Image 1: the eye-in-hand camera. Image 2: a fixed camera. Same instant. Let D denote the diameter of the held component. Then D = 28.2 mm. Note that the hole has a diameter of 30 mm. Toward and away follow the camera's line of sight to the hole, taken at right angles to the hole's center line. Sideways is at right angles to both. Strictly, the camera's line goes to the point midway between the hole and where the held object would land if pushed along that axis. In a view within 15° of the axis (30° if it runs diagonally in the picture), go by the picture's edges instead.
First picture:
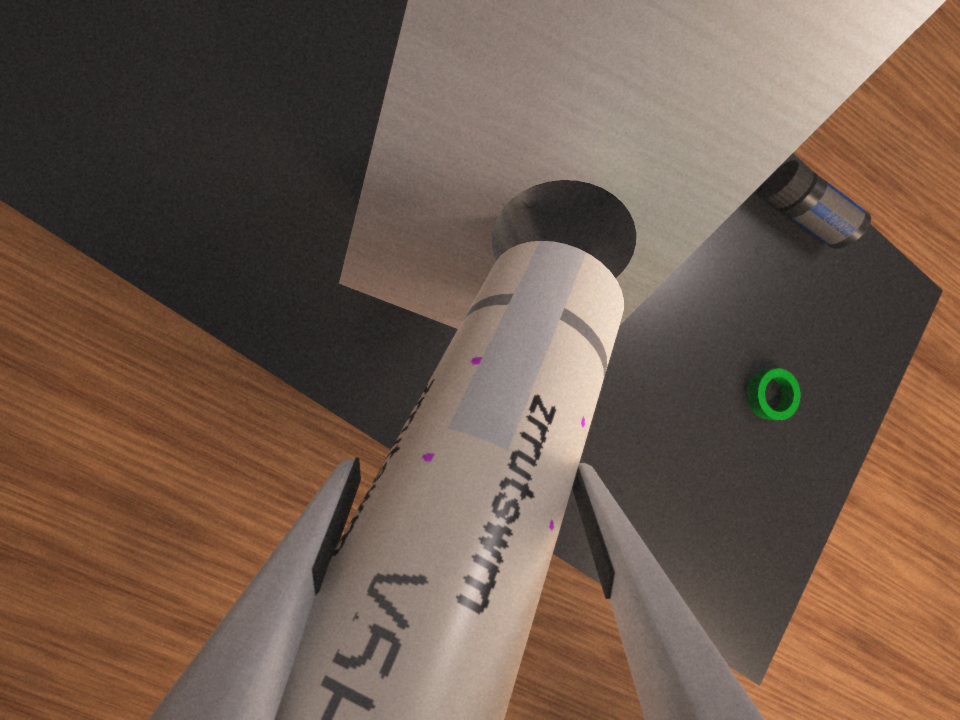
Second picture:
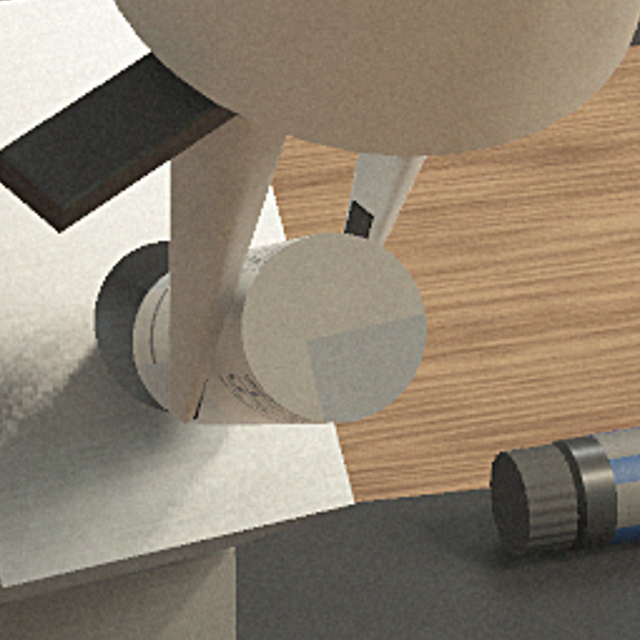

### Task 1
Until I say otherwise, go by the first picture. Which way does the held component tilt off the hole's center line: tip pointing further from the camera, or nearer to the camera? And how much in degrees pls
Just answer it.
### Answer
1 degree nearer

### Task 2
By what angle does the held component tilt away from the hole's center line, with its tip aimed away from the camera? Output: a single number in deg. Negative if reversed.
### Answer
-1

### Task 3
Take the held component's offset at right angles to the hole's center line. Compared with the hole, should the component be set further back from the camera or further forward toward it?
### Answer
Further forward

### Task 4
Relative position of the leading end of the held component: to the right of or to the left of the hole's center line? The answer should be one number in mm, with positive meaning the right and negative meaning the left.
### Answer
-1

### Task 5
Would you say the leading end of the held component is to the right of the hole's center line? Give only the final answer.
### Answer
No

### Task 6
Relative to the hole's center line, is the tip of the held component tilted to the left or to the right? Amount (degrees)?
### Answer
14 degrees right
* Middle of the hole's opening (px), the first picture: (562, 244)
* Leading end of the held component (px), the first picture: (554, 297)
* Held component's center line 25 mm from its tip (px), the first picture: (514, 392)
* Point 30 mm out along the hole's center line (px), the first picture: (556, 352)
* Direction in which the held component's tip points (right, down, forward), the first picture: [0.37, -0.74, 0.57]
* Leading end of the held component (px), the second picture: (214, 342)
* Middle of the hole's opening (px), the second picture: (176, 326)
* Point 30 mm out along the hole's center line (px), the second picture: (243, 292)
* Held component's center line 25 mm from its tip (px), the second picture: (247, 338)
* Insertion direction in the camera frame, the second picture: [-0.36, 0.16, 0.92]
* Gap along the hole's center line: 11 mm
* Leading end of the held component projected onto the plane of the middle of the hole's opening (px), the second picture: (191, 353)
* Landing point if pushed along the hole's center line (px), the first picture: (556, 264)
